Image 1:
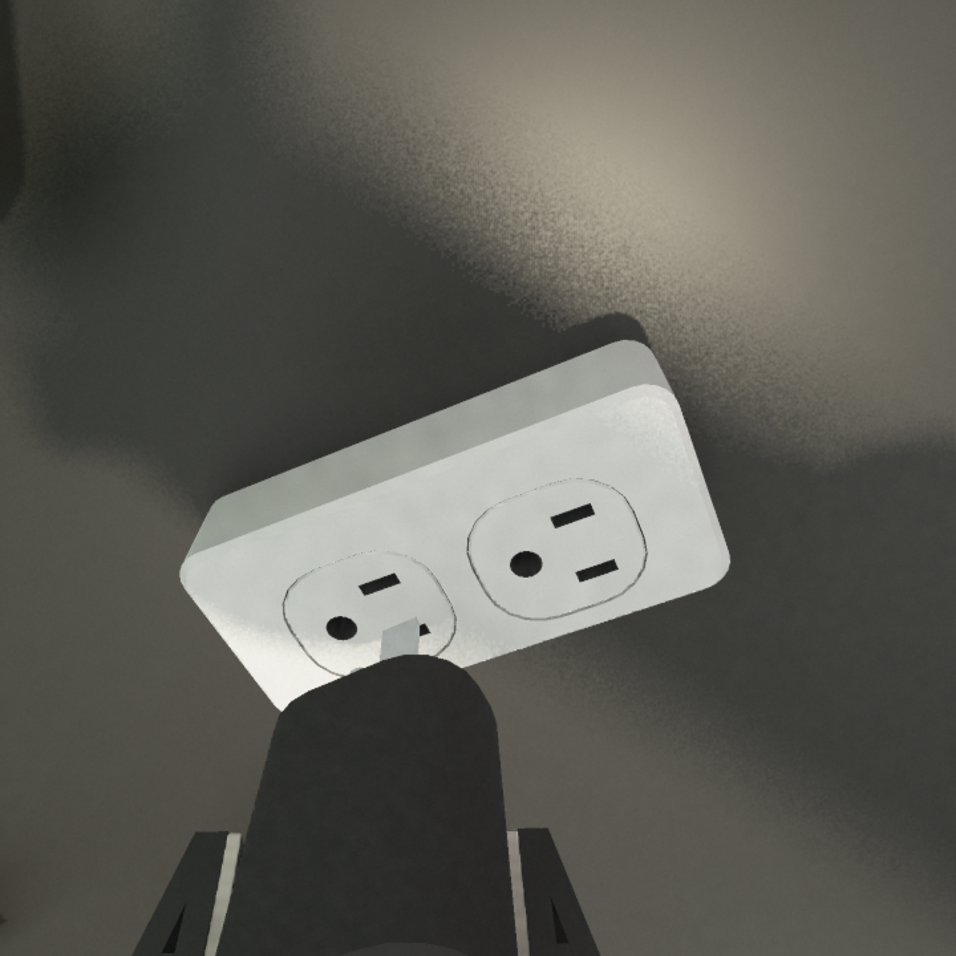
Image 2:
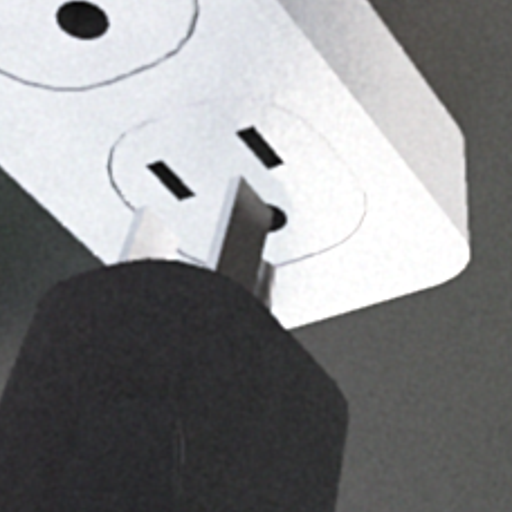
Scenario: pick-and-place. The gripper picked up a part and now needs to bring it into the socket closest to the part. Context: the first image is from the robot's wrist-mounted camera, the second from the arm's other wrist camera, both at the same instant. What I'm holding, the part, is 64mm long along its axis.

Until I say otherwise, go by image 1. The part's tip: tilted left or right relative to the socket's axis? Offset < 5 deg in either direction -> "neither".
neither
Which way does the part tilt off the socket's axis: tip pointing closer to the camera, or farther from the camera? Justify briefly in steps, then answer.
If it were straight, the part would be seen about 44° from end-on
It's seen about 38° from end-on
Its rear end leans 44 - 38 = 6° closer to the camera, so its tip points farther from the camera
Final answer: farther
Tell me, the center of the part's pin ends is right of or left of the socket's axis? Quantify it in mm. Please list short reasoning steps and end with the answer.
Tip at [391, 664], socket at [370, 618]
Gap along the axis ≈ 10.9 mm
Pushed straight in, it lands at [396, 622]
Its miss has a component of 26.8 px right
Scale that way ≈ 5.45 px/mm
Offset = 26.8 / 5.45 = 4.9 mm
Final answer: right, 4.9 mm
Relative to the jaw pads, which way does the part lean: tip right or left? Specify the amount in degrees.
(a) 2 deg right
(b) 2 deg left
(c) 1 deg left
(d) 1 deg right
a
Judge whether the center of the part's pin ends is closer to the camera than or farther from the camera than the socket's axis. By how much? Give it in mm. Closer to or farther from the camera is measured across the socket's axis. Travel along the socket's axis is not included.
farther, 0.2 mm
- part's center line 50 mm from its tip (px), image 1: [369, 929]
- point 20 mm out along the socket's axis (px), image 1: [357, 698]
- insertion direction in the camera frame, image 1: [-0.01, -0.51, 0.86]
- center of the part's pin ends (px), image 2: [230, 236]
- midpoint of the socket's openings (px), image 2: [238, 190]
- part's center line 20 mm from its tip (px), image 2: [188, 392]
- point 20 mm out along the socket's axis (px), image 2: [219, 331]
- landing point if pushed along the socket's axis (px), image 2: [240, 162]
